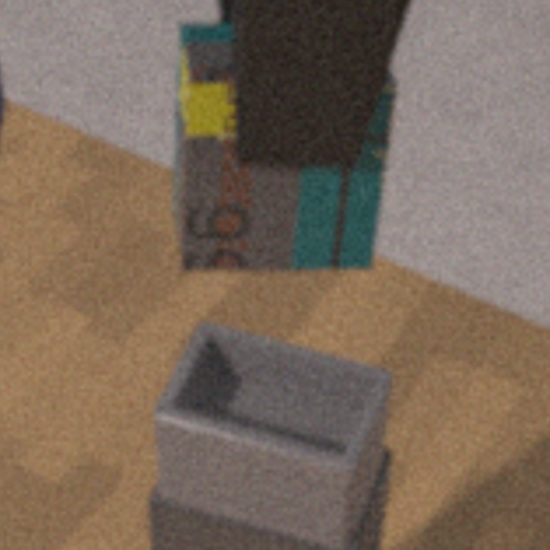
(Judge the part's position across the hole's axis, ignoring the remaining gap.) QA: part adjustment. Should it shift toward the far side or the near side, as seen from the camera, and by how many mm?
Near side, 6.4 mm
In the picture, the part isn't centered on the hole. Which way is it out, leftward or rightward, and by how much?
Leftward, 1.2 mm
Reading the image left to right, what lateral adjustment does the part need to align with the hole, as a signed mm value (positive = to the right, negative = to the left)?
+1.2 mm
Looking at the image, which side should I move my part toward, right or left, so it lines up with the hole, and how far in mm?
Right, 1.2 mm
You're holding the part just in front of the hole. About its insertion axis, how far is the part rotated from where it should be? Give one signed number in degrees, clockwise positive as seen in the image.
-26°
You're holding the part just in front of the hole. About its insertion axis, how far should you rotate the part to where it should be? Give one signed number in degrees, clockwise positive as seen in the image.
+26°
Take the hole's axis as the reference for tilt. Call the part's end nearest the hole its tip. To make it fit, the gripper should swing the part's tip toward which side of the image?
Right
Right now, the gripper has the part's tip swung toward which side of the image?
Left
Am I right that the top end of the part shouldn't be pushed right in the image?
Yes
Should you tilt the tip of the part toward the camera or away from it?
away
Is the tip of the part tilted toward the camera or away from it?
toward
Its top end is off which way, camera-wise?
Away from the camera.
